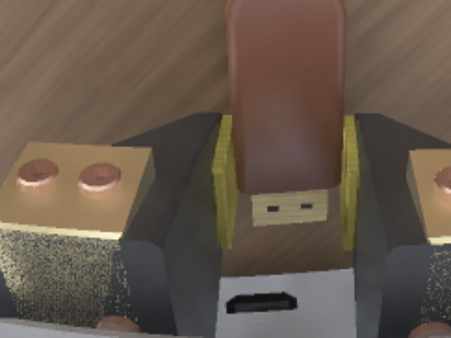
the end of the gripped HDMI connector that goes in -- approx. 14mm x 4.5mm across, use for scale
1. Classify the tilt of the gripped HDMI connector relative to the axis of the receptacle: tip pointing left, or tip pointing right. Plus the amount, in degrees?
0°

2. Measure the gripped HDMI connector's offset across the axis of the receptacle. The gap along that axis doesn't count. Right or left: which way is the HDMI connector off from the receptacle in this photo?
It's off to the right.

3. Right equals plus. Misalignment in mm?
6.1 mm

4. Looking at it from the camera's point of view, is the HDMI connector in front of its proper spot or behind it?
behind

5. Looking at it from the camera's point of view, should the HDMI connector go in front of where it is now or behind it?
front
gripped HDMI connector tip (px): [289, 216]
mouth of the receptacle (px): [261, 302]
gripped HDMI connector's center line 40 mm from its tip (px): [286, 28]
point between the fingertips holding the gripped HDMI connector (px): [288, 154]
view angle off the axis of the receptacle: 41°
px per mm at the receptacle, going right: 4.8
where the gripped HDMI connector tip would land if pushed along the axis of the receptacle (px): [290, 288]
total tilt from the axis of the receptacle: 0°
